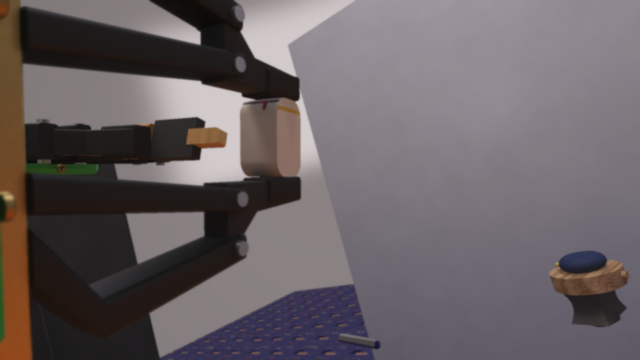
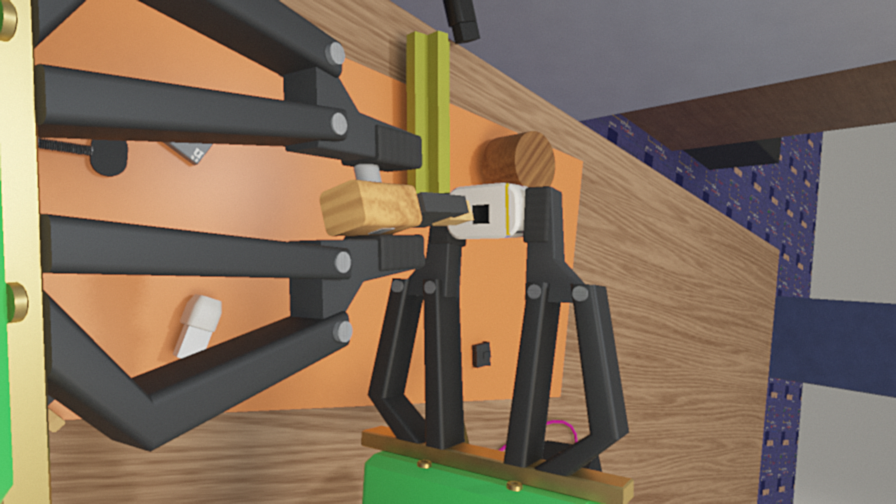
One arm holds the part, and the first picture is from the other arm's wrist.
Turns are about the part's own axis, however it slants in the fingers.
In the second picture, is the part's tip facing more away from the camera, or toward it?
away
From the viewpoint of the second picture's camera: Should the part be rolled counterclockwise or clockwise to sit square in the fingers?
clockwise
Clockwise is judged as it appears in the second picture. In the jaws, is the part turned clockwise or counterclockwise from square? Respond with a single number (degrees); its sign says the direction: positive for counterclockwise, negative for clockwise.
14
